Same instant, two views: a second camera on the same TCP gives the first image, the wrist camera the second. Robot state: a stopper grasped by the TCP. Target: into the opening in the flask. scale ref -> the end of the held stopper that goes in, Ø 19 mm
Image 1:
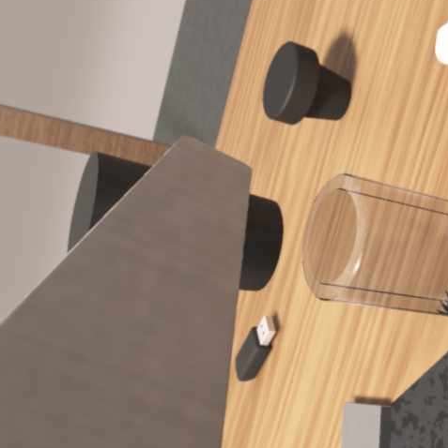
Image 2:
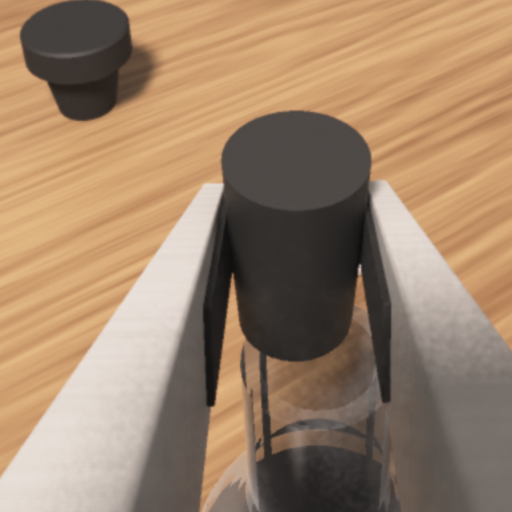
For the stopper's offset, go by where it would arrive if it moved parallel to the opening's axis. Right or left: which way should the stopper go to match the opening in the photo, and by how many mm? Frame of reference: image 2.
Right, 3.6 mm

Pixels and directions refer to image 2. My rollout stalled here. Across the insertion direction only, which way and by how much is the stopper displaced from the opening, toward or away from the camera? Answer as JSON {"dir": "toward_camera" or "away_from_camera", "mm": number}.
{"dir": "toward_camera", "mm": 2.1}

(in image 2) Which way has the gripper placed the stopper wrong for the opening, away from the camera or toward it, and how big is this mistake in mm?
Toward the camera, 2.1 mm.
